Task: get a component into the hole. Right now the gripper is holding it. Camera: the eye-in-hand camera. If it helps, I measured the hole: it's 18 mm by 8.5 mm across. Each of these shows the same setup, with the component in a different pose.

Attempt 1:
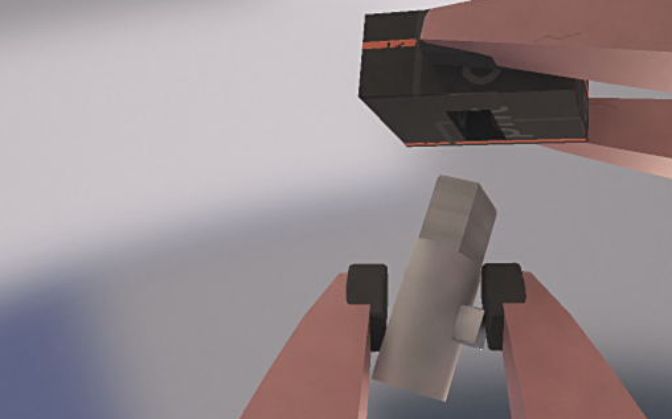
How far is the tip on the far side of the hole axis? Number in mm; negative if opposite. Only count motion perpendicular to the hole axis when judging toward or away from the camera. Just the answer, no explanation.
-3.7
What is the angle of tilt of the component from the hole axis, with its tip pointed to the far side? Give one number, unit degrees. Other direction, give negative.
0.9
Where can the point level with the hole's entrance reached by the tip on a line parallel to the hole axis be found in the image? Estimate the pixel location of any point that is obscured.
(472, 119)

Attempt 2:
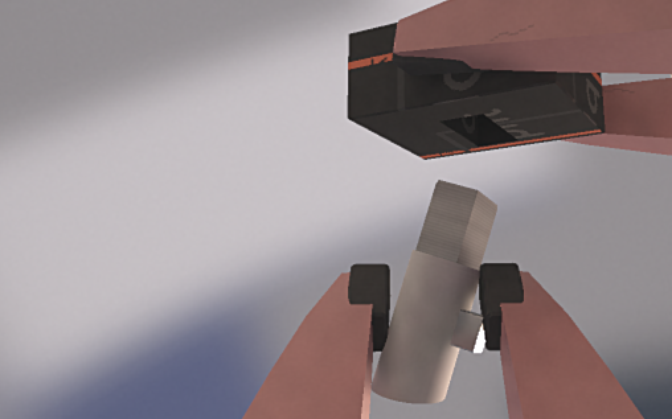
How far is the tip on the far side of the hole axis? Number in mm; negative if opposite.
-0.9
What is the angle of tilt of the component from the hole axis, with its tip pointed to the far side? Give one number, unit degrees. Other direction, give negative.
-7.2
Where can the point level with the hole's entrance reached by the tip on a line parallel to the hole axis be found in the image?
(467, 130)
